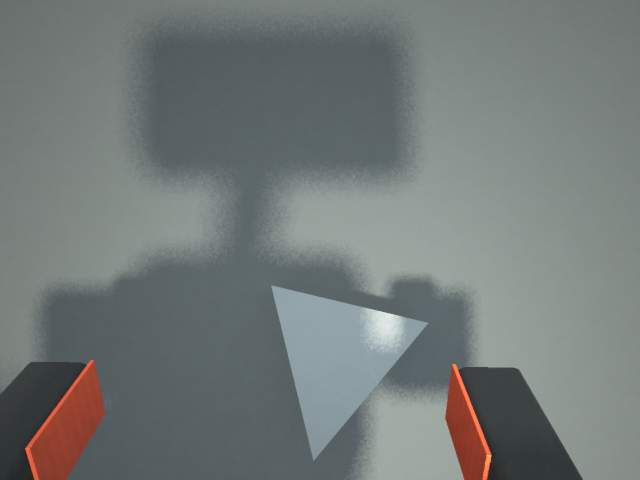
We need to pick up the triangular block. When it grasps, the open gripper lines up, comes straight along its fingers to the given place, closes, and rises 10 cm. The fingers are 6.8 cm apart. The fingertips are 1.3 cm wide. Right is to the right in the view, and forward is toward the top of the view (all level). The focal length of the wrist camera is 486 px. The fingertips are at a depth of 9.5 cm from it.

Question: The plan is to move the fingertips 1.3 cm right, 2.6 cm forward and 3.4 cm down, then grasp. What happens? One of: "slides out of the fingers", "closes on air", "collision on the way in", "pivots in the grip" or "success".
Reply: closes on air

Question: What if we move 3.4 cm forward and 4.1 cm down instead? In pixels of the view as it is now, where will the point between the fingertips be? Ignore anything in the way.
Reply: (290, 241)

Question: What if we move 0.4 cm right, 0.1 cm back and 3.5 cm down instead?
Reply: (304, 370)

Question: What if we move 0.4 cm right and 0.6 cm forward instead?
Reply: (292, 356)

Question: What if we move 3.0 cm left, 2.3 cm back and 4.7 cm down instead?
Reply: (186, 446)

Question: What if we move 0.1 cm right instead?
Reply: (281, 389)

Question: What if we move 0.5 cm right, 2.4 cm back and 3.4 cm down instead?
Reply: (306, 463)
